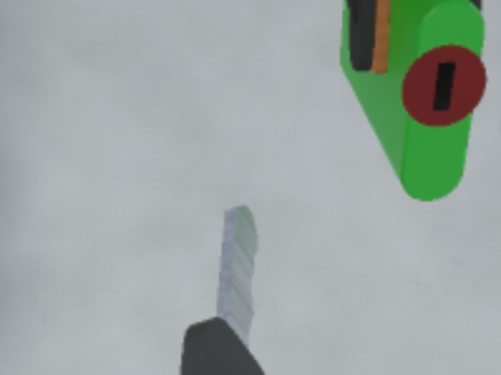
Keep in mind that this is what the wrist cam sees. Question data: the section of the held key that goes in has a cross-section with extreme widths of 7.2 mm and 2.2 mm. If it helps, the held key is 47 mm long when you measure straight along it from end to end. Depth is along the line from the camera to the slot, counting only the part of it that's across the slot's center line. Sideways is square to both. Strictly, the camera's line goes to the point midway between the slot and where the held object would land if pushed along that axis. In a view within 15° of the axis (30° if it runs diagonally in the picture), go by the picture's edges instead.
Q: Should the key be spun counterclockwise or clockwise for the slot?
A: Clockwise
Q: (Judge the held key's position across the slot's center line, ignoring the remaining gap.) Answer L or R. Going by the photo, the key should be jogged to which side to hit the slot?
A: R
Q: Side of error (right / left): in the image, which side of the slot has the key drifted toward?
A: Left
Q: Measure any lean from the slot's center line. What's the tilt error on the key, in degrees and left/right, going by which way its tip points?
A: 12.9° right
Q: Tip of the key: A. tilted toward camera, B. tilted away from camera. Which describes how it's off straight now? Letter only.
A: A
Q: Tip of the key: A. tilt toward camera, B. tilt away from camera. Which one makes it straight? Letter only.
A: B
